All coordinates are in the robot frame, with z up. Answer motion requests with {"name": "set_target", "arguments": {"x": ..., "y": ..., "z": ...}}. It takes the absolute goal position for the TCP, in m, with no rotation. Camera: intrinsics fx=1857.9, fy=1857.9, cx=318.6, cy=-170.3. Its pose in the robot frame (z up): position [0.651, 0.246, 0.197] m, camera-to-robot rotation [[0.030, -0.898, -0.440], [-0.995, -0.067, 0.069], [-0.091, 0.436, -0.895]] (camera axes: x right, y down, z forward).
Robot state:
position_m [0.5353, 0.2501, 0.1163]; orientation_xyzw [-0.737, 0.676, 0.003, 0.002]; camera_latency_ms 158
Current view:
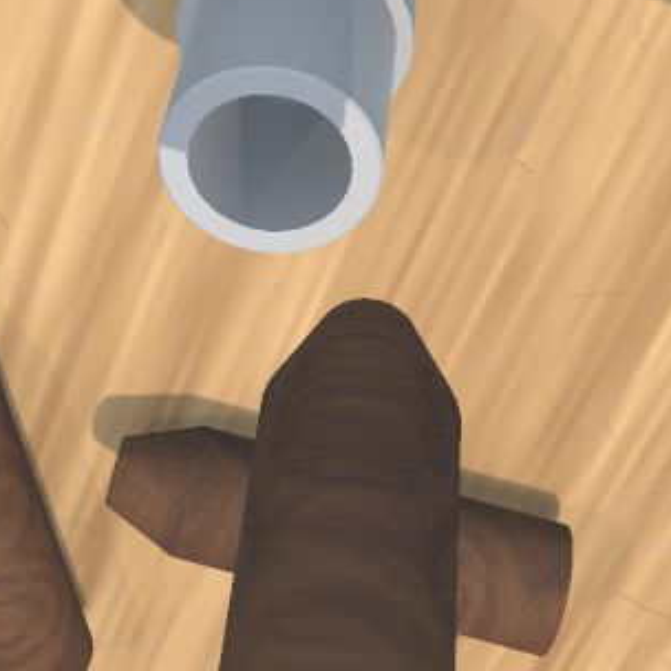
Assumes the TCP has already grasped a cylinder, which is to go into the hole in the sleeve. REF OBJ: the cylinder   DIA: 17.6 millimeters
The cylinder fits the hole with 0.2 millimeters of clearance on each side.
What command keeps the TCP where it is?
{"name": "set_target", "arguments": {"x": 0.5353, "y": 0.2501, "z": 0.1163}}

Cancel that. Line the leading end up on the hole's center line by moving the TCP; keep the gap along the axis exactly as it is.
{"name": "set_target", "arguments": {"x": 0.5323, "y": 0.2625, "z": 0.1163}}

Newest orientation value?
[-0.737, 0.676, 0.003, 0.002]
